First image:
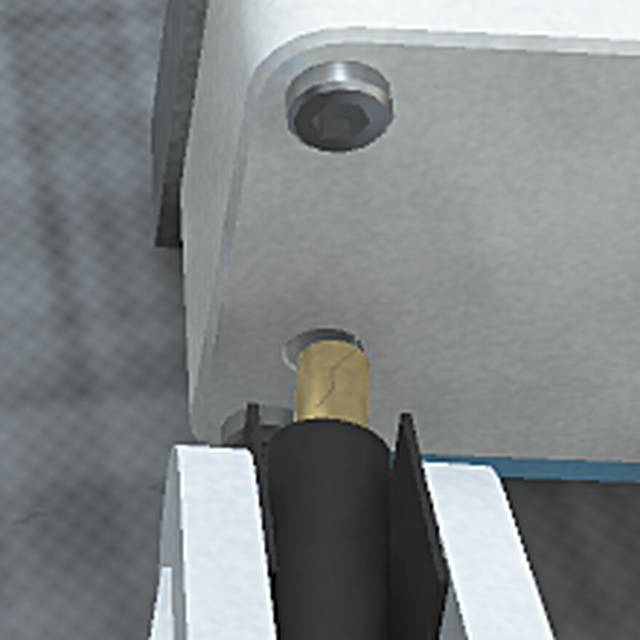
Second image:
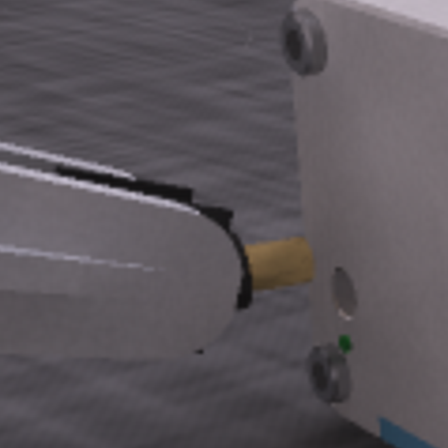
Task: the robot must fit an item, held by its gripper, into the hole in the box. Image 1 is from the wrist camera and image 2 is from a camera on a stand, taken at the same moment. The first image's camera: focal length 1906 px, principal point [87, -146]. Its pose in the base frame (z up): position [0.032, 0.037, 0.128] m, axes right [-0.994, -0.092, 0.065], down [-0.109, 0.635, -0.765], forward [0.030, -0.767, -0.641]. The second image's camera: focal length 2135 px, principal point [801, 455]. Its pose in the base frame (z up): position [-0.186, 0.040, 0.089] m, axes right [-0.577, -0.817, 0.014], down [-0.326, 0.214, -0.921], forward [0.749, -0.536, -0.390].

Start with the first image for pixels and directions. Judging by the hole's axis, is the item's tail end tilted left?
yes
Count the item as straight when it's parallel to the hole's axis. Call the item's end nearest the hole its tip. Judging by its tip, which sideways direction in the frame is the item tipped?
Right
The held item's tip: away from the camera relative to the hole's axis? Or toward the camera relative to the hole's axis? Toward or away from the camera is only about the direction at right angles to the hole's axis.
toward
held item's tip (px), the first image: [334, 361]
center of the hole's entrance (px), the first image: [322, 352]
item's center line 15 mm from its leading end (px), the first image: [324, 566]
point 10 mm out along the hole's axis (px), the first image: [336, 480]
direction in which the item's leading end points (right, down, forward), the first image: [0.14, -0.63, 0.76]
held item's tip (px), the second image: [306, 259]
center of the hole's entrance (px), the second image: [343, 293]
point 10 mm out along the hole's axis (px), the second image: [256, 312]
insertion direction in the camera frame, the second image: [0.76, -0.24, 0.60]
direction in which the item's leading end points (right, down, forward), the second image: [0.84, -0.20, 0.50]
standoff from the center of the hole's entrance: 3.8 mm
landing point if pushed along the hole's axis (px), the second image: [339, 252]
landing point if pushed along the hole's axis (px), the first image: [328, 314]
